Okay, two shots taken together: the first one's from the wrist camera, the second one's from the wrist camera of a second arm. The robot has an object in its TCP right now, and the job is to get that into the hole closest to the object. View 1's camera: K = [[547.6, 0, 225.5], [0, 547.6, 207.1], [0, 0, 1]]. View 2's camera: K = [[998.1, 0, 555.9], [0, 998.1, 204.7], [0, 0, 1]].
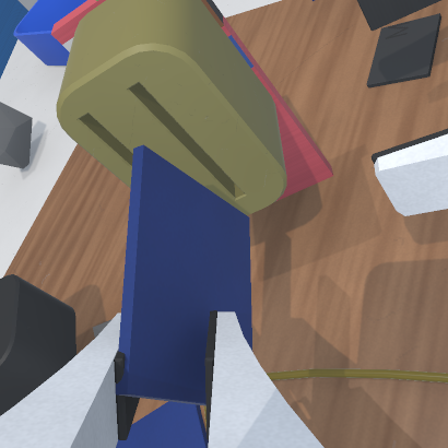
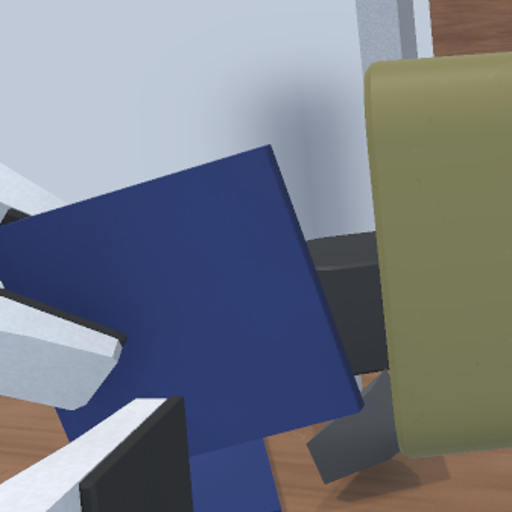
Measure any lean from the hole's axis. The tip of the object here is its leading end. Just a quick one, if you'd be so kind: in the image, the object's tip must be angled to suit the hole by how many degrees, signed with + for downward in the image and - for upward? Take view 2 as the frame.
+10°
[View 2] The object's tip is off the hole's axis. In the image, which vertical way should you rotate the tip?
Down
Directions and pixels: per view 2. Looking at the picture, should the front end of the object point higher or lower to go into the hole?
lower
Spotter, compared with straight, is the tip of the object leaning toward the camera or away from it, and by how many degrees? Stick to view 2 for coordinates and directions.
Toward the camera, 14°
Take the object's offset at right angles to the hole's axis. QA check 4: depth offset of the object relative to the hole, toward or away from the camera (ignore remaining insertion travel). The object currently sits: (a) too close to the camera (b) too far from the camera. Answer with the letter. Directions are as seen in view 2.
b
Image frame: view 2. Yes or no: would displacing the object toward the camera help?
Yes
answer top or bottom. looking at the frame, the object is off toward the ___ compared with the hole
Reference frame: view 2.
bottom
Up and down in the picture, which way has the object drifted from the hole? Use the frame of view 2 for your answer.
Down
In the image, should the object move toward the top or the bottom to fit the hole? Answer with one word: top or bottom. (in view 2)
top
